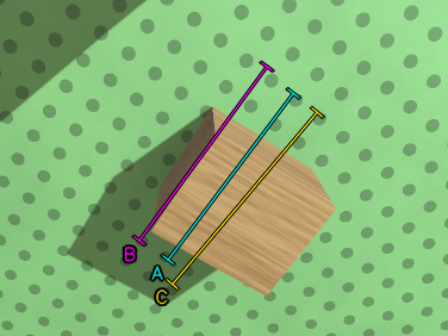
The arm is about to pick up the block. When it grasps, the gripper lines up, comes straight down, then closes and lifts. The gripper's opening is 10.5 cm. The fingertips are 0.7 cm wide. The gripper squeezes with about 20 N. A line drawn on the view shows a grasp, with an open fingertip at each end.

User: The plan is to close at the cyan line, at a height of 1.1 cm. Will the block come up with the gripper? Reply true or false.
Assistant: true
